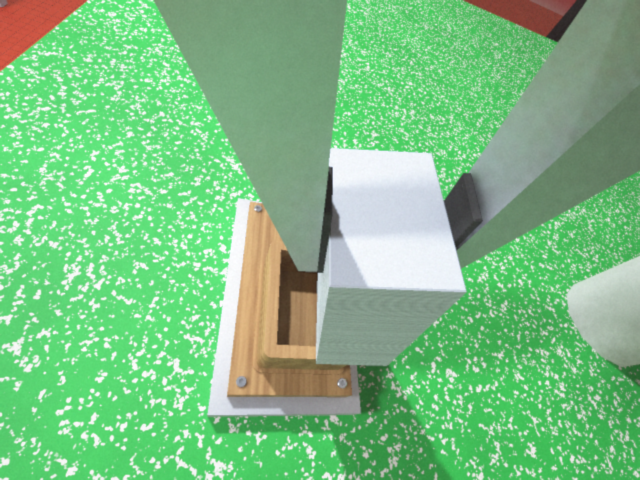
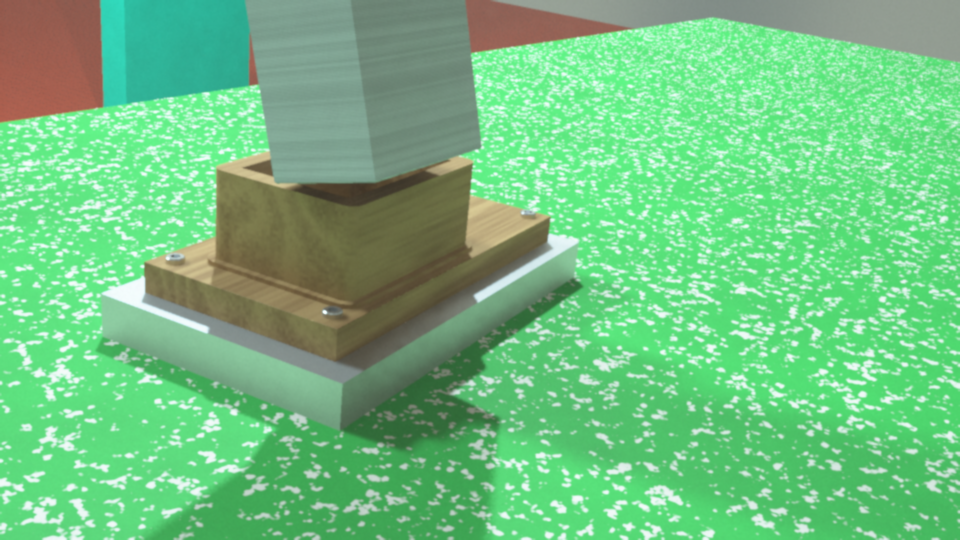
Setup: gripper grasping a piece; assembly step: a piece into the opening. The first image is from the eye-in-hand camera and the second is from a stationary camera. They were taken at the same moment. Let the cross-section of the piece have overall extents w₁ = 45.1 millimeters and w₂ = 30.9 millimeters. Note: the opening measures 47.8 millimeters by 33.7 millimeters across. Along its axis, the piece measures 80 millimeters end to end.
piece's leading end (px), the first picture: [349, 314]
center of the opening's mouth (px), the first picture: [313, 296]
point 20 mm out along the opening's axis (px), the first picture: [325, 279]
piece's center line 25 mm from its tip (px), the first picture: [357, 293]
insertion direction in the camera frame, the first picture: [-0.29, 0.51, 0.81]
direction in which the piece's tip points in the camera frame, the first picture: [-0.05, 0.54, 0.84]
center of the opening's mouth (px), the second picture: [350, 164]
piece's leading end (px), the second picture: [382, 165]
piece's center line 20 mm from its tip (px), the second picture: [371, 85]
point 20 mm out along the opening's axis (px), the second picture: [355, 89]
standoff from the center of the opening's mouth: 5.2 mm
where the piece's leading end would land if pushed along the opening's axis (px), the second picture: [380, 185]
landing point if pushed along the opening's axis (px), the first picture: [345, 318]
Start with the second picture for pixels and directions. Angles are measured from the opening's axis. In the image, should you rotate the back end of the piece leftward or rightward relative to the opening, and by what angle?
Rightward, 11°
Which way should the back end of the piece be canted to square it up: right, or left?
It should be canted right.
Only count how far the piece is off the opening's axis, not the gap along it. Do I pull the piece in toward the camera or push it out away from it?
Push it out away from the camera, 17.3 mm.
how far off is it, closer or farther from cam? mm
closer, 17.3 mm
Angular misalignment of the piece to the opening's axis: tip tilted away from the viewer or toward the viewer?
toward
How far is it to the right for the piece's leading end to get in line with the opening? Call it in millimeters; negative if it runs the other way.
-8.0
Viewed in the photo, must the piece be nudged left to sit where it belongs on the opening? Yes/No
Yes
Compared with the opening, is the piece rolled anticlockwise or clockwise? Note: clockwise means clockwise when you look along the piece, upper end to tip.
clockwise
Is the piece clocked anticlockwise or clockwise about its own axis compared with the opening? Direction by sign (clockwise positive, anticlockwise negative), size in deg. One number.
3
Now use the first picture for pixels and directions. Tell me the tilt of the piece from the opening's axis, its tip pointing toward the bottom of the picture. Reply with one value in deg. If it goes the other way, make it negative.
0
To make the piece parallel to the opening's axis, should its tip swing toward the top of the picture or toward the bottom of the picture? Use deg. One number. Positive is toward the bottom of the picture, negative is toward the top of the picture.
0
